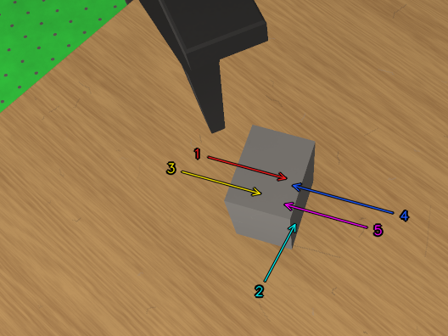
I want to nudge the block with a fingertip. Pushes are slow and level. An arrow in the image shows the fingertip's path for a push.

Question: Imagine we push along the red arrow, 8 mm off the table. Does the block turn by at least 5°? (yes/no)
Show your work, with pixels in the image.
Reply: The push goes from [208, 157] to [285, 178].
In the image, it goes mostly right.
The center of mass is at [273, 190]. Projected to the push's height, it's at [274, 201].
The push's line passes above the center of mass.
Pushing right, above the center of mass, turns it clockwise.
Answer: yes
